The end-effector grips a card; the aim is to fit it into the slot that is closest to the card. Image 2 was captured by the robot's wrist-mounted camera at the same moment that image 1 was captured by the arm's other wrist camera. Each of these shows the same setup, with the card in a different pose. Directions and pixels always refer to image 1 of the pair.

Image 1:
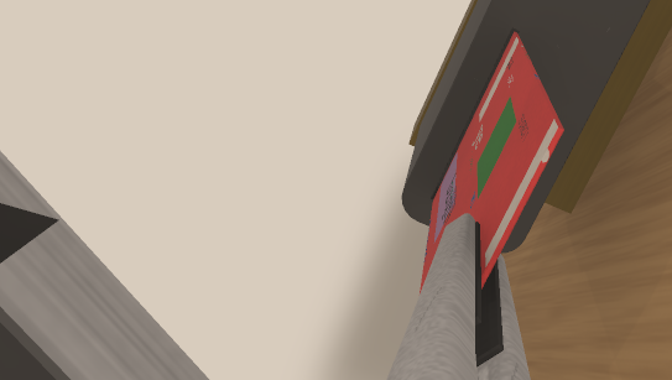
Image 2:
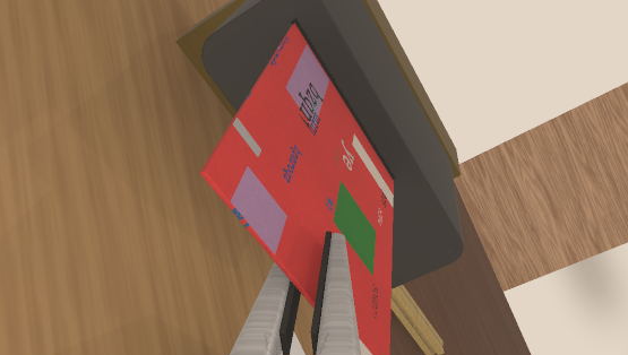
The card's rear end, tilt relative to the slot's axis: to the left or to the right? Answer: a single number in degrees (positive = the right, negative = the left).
0

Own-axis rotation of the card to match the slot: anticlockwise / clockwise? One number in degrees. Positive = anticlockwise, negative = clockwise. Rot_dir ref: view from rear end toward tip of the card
0

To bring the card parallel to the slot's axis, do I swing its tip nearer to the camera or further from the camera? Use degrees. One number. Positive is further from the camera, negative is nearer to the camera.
0

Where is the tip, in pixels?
(473, 119)

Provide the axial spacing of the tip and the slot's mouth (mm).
1.2 mm

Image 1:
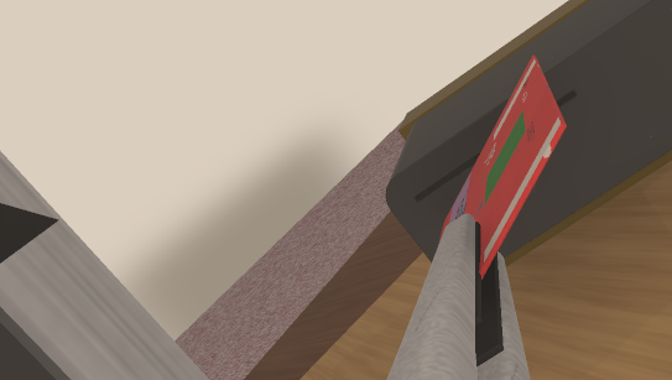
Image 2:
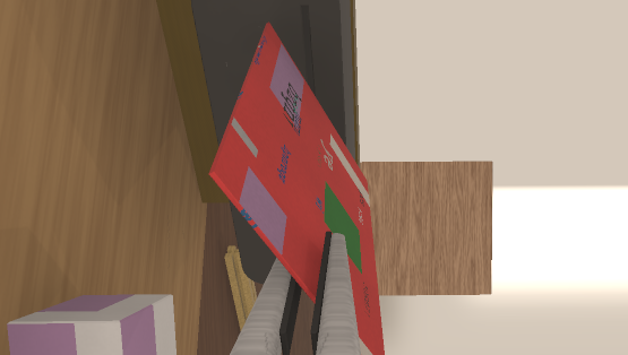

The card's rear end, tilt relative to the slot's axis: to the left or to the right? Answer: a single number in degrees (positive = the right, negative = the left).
-2

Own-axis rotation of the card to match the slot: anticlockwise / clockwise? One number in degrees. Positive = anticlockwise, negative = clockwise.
-28

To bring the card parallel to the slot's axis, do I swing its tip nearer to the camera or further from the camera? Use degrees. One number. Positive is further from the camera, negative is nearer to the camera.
-3

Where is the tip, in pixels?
(488, 140)

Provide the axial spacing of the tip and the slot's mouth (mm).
0.8 mm

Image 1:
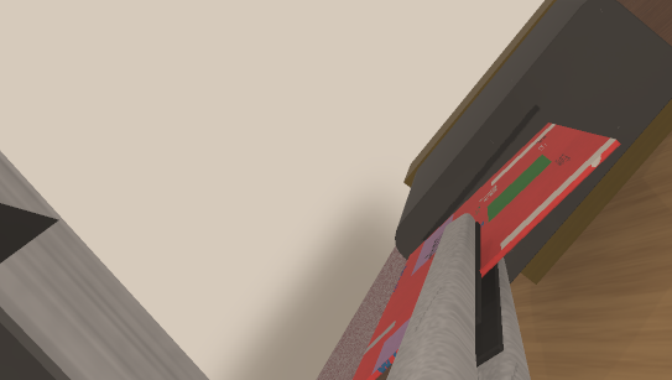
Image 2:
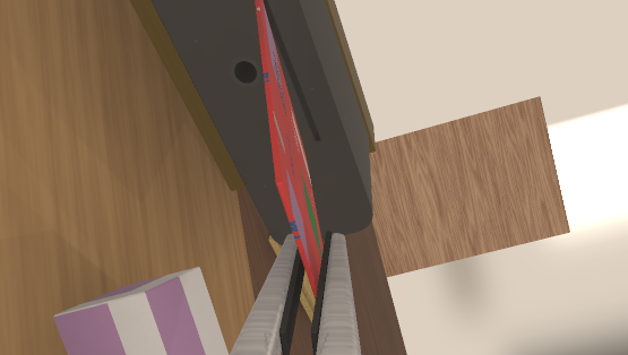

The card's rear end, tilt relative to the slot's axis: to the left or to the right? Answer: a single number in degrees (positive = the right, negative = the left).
0

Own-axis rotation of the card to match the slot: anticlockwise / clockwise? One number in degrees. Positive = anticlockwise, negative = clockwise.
7

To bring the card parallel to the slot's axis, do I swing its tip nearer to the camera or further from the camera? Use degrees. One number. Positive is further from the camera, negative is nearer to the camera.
-11

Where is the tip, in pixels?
(480, 189)

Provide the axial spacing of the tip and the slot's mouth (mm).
13.7 mm

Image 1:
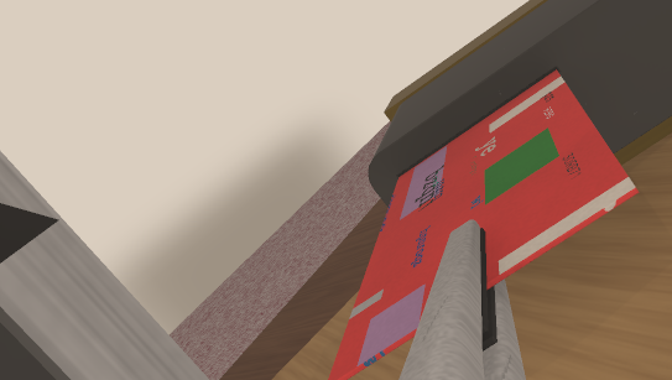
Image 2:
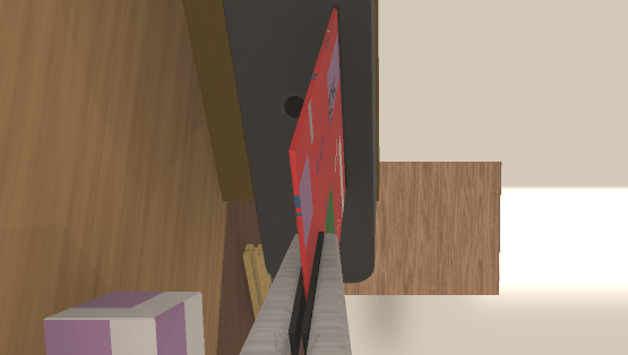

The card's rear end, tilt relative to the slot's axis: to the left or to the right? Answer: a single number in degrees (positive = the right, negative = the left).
0

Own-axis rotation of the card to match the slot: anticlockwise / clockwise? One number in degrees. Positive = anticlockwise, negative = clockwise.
0

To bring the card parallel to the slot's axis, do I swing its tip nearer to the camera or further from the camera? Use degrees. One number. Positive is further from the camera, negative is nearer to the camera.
0

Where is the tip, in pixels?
(477, 125)

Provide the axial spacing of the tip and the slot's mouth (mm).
0.9 mm
